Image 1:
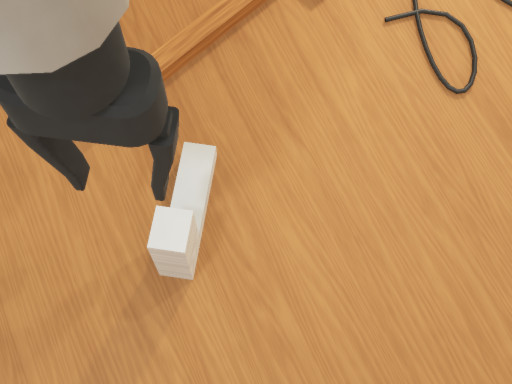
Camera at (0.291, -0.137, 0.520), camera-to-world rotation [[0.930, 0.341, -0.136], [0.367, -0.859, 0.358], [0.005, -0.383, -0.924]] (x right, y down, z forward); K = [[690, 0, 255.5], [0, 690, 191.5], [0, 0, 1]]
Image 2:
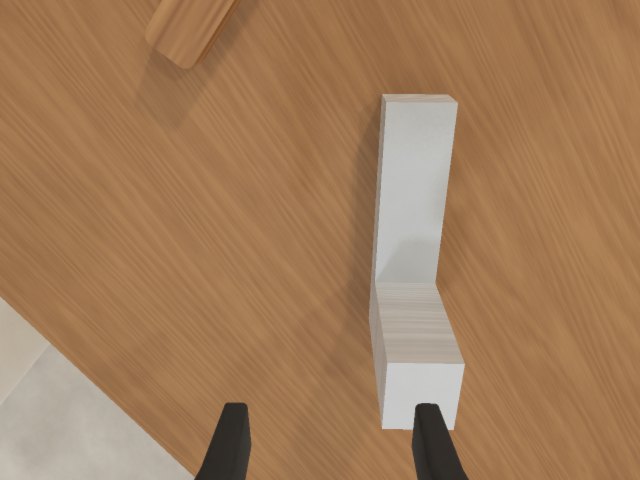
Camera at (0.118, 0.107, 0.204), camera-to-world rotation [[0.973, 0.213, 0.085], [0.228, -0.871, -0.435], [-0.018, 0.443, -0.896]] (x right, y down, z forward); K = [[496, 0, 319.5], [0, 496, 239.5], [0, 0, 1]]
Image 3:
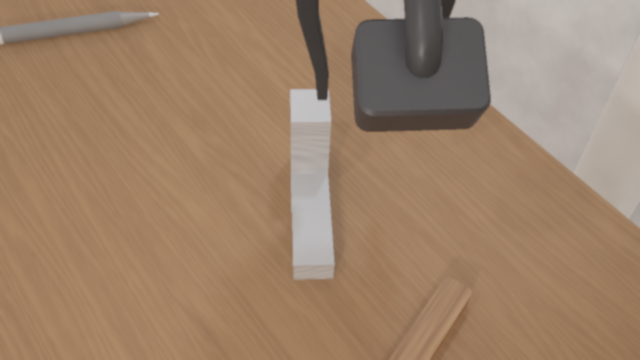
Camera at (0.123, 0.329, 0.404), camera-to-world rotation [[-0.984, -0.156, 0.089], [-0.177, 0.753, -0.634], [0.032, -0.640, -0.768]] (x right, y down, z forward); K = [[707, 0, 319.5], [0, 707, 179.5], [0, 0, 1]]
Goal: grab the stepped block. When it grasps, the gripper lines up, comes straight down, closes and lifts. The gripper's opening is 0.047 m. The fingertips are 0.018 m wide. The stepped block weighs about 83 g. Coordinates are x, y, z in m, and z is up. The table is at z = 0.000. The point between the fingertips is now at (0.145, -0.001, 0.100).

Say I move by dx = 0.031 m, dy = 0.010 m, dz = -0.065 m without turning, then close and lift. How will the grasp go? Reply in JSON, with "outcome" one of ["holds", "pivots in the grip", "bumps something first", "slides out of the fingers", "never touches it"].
{"outcome": "holds"}

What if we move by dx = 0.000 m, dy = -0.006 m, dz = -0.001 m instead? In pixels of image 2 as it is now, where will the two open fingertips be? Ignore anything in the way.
(246, 438) and (405, 439)

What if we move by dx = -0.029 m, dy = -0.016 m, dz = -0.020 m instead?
(165, 398) and (306, 399)
